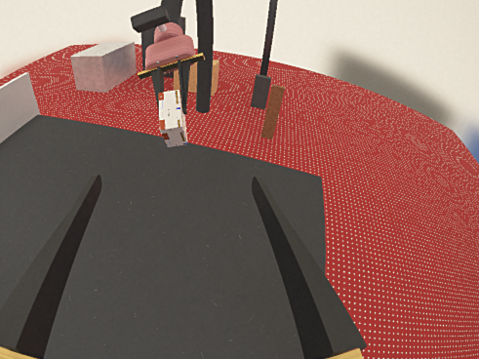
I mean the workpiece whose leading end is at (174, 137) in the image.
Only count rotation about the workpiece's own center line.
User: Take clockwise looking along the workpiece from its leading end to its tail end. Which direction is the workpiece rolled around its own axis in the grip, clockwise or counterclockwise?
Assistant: Clockwise

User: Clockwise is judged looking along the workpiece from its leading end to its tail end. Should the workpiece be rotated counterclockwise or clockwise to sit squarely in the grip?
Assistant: Counterclockwise

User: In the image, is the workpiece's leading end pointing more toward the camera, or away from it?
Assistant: Toward
